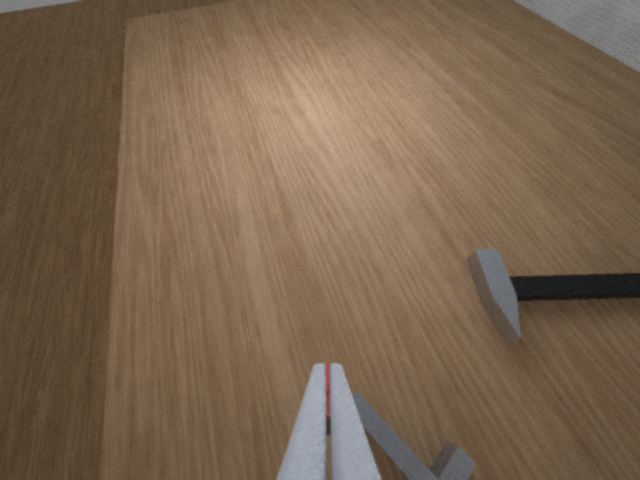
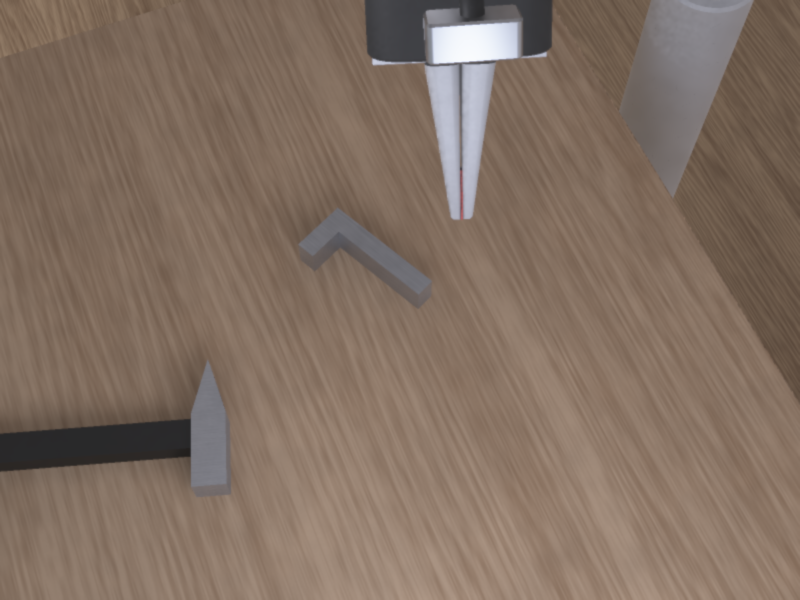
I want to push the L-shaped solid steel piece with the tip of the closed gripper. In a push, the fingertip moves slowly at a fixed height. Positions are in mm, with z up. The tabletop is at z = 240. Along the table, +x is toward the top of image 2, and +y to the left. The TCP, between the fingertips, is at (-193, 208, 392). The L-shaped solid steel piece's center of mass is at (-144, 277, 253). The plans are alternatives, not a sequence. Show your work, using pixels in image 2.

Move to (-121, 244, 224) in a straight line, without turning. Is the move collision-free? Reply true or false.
Path of the gripper's tip: (461, 217) to (405, 248)
Height above the table: 152 mm to -16 mm
After 167 mm, a finger hits the table at (409, 243).
Answer: false

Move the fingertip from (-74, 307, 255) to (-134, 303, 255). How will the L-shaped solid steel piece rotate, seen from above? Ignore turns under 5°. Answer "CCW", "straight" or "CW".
Center of mass: (364, 255)
Path: (329, 179) to (332, 242)
Looking along the push, its line passes 25 mm right of the center of mass.
Pushing on the right turns it counterclockwise.
Answer: CCW
